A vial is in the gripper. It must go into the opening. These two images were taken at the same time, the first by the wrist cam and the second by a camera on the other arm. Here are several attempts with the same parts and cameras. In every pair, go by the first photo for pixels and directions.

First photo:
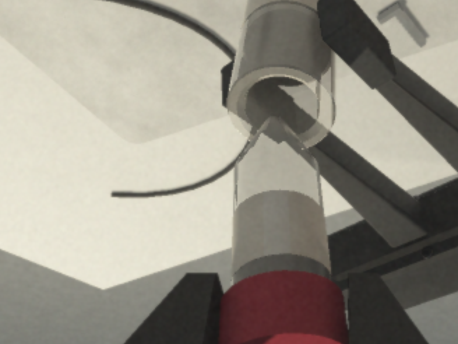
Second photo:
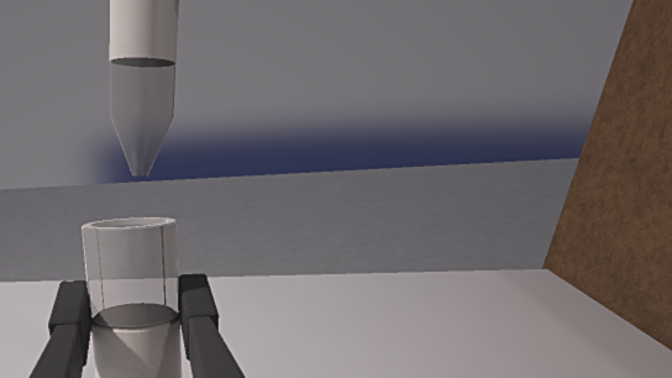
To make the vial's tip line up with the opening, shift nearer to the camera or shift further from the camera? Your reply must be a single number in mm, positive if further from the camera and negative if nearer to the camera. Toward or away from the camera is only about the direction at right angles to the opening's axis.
6
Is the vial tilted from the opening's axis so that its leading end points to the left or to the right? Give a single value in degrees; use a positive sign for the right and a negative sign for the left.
-6
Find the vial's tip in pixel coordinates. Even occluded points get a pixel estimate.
[274, 123]
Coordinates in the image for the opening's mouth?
[281, 112]
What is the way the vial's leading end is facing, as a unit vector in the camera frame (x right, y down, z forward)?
[-0.10, -0.79, 0.61]

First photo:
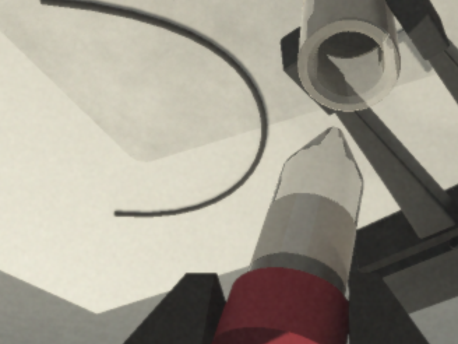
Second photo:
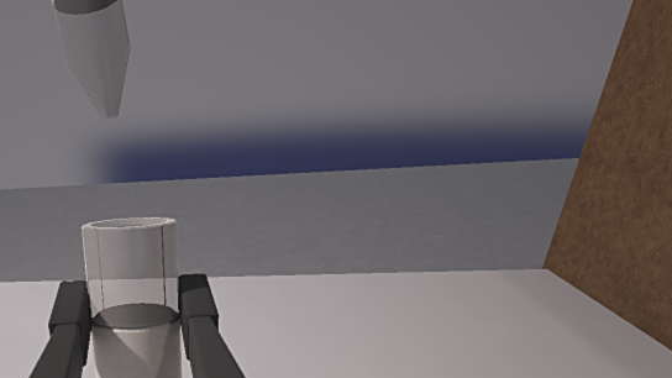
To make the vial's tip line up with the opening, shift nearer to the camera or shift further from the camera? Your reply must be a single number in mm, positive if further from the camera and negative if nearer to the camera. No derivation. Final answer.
0
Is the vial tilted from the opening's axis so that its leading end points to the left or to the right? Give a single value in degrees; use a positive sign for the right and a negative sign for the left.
9
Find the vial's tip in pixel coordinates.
[334, 134]
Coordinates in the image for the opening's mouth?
[349, 68]
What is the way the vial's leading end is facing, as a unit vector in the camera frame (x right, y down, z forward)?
[0.15, -0.74, 0.65]

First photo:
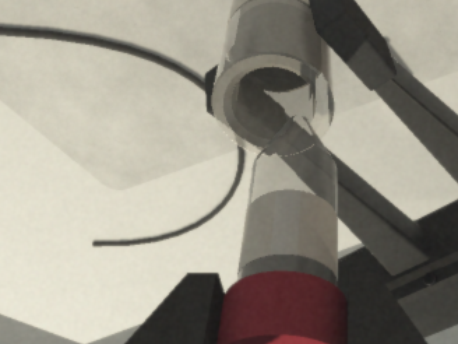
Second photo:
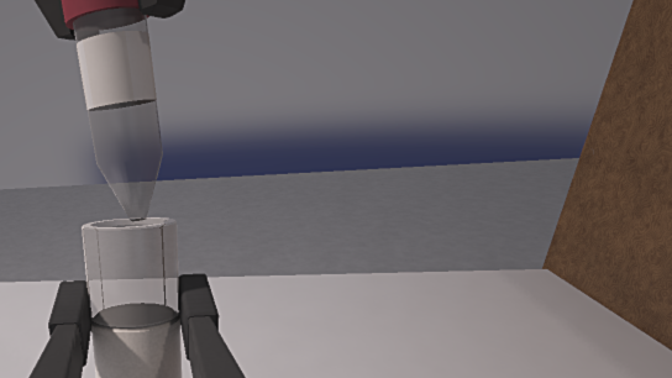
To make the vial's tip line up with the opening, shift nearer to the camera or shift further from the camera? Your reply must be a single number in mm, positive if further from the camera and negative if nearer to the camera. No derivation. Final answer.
-2
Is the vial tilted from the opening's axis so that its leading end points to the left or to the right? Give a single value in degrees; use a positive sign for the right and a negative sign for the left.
2
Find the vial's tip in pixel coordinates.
[298, 122]
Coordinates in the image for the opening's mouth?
[273, 109]
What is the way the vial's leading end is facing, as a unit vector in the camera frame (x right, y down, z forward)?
[0.00, -0.79, 0.61]

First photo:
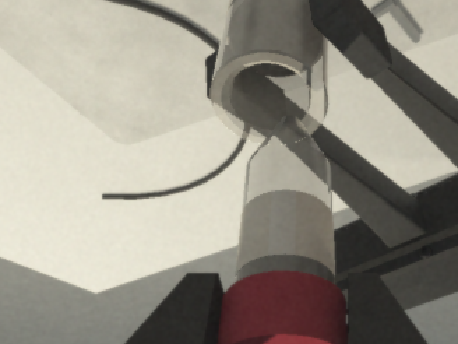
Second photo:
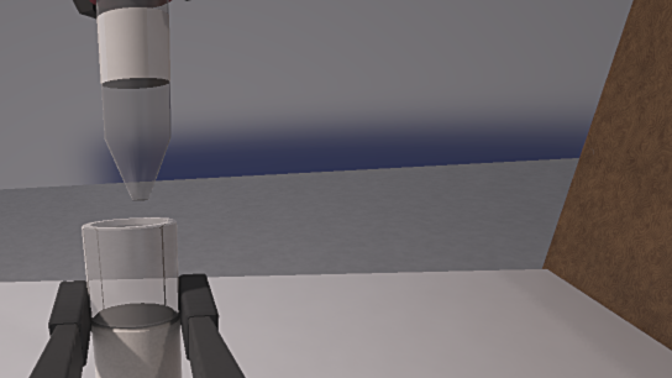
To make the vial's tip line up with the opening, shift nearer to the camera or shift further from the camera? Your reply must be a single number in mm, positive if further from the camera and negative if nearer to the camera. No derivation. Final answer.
0
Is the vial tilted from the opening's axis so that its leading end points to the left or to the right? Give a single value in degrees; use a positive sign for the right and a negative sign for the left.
-1
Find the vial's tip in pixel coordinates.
[290, 122]
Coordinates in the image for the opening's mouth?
[269, 102]
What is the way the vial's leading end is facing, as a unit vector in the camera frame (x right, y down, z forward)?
[-0.03, -0.79, 0.61]

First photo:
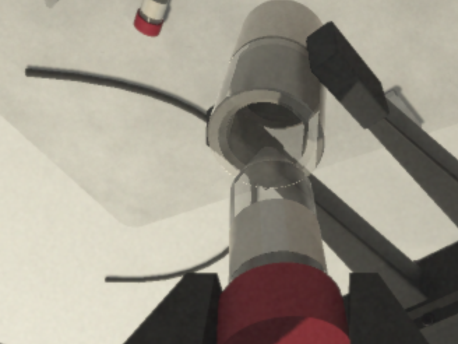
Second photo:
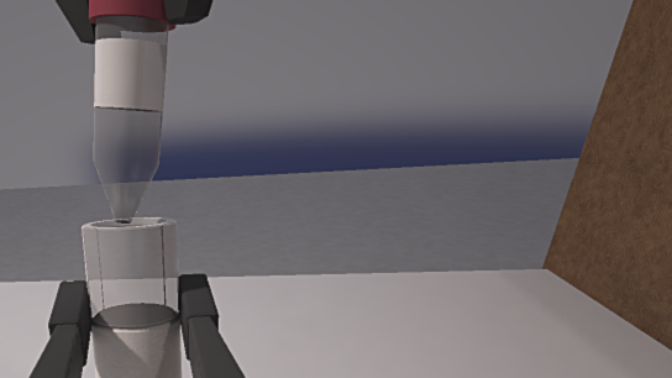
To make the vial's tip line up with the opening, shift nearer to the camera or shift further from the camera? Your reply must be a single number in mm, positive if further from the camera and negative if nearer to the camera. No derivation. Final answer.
-2
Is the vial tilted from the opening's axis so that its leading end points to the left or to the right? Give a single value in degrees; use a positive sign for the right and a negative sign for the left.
-8
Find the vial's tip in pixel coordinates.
[268, 154]
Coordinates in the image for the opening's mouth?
[266, 142]
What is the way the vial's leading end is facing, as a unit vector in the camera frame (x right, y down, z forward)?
[-0.14, -0.66, 0.74]

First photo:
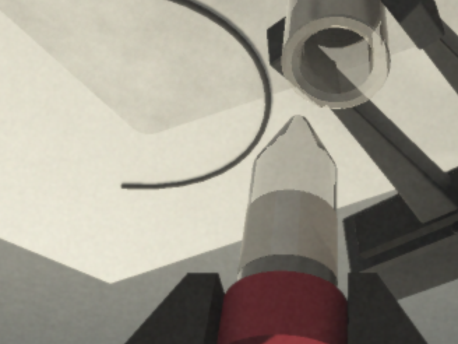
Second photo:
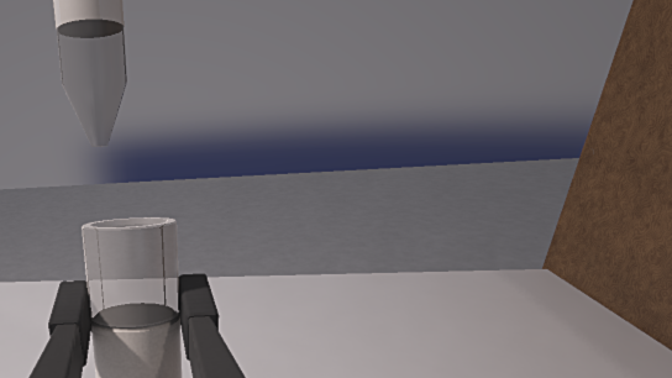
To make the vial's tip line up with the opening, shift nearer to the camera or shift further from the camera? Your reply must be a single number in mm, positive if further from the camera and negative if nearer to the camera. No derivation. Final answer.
-1
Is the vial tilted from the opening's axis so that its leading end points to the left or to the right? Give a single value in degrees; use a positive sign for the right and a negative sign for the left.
0
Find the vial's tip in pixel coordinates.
[298, 122]
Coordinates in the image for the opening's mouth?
[336, 66]
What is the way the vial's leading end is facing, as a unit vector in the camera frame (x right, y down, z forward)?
[0.00, -0.79, 0.61]
